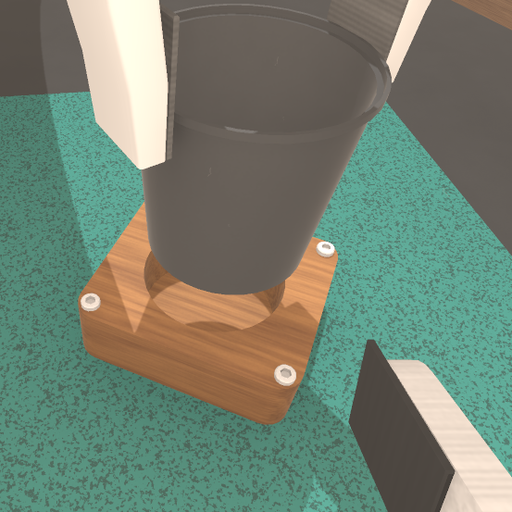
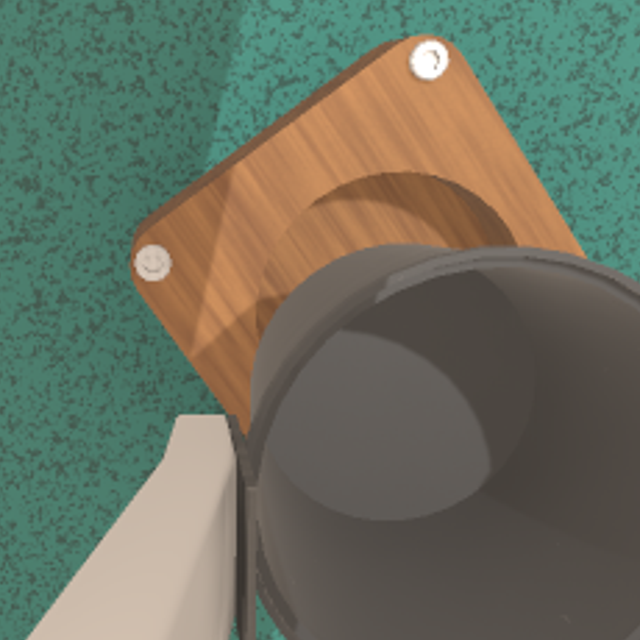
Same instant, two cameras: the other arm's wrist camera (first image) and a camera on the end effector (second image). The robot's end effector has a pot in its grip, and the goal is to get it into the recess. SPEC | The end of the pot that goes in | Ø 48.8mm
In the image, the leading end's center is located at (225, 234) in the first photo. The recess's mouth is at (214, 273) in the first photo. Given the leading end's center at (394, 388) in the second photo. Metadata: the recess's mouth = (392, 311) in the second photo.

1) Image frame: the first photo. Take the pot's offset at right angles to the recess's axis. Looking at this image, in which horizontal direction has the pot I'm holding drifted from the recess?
To the right.

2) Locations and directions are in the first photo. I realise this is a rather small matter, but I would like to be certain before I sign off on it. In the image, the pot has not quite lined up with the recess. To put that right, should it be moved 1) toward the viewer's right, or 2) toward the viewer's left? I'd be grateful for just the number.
2

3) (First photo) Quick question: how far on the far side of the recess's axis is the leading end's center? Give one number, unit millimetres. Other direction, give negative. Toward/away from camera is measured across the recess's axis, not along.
-9

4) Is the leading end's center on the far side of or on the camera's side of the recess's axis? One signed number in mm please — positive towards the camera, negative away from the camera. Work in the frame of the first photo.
9

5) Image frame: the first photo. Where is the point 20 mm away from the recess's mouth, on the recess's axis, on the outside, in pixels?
(220, 235)

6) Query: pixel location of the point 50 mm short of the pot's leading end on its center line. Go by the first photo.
(250, 87)

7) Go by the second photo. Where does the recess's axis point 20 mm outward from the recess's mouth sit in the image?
(415, 331)

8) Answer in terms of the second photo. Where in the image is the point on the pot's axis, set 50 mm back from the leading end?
(472, 481)

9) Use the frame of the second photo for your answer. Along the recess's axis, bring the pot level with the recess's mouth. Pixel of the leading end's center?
(364, 352)

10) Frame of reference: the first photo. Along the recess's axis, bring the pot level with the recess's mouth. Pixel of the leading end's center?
(215, 293)
